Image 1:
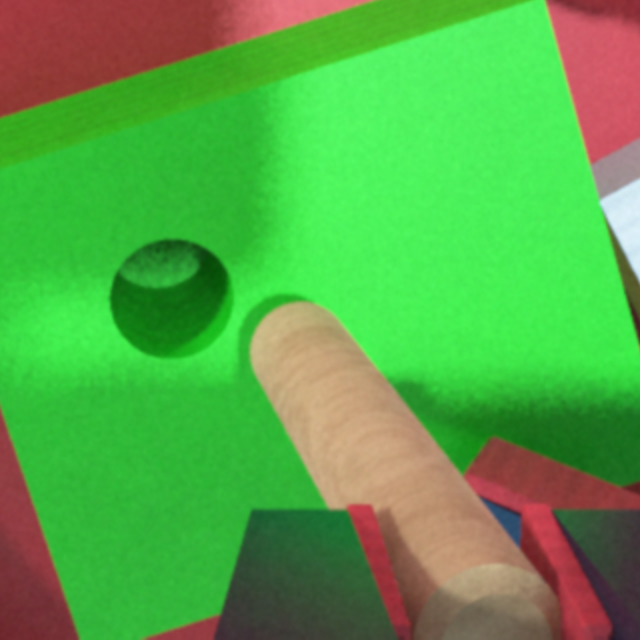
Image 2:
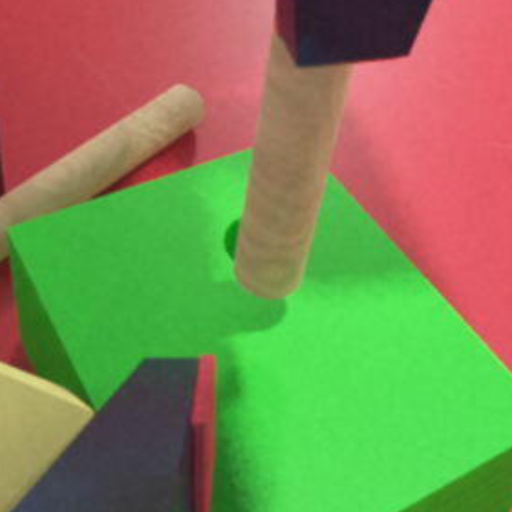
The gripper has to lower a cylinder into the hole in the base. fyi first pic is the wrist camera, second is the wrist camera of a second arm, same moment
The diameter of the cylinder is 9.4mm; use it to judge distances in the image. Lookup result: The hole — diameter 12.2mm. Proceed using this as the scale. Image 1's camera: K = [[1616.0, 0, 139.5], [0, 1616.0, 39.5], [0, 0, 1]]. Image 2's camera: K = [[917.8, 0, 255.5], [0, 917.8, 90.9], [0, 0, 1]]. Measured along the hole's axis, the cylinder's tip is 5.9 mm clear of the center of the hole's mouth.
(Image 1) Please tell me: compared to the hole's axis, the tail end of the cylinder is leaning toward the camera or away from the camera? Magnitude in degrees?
toward, 1°
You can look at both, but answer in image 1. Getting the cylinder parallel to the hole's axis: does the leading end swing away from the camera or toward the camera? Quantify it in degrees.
toward, 1°
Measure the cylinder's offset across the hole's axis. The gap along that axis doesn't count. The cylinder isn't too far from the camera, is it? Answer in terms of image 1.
Yes, it is.
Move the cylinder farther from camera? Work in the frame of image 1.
No
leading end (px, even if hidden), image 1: (297, 346)
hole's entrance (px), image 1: (171, 299)
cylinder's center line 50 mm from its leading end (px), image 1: (456, 587)
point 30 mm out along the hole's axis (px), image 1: (198, 416)
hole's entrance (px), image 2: (264, 242)
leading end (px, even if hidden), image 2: (266, 276)
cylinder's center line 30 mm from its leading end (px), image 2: (300, 111)
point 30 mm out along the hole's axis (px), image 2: (283, 81)
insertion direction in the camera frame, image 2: [-0.08, 0.79, 0.61]
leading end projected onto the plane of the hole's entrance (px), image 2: (262, 304)
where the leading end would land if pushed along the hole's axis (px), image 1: (288, 326)
